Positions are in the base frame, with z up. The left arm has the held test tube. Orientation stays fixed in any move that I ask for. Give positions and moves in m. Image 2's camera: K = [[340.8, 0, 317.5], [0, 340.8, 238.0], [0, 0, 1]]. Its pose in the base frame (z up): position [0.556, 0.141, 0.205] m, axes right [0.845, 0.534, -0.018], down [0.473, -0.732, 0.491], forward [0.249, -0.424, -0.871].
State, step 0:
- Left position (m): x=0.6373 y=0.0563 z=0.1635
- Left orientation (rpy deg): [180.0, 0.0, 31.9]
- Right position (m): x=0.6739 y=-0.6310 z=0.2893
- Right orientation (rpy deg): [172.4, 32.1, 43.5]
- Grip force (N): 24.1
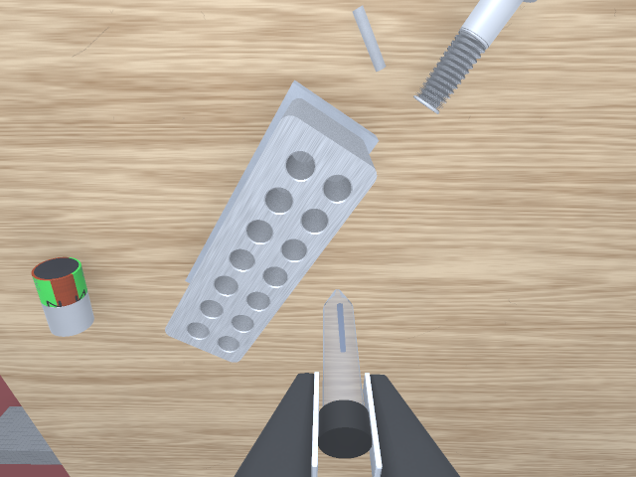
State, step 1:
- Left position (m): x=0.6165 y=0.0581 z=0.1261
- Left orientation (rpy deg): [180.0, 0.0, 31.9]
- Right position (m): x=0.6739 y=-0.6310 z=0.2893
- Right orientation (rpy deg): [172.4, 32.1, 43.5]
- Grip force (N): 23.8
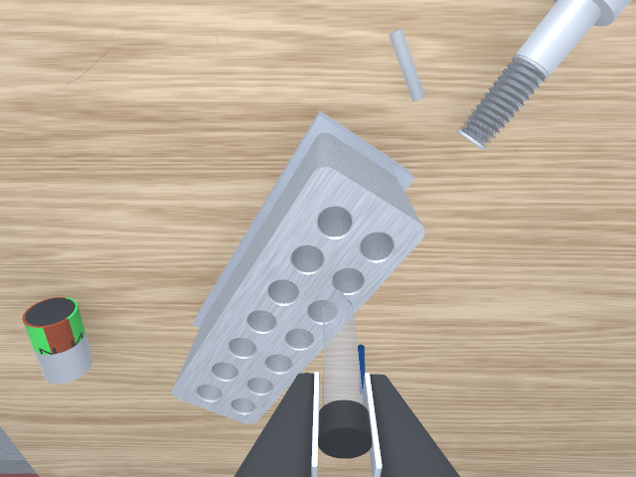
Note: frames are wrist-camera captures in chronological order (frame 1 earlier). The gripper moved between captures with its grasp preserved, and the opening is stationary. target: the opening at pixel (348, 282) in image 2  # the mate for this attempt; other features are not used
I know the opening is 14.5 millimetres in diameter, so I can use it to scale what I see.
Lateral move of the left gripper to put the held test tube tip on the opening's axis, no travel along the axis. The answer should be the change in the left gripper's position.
x=0.0024 y=0.0056 z=0.0000

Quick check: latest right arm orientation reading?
[172.4, 32.1, 43.5]
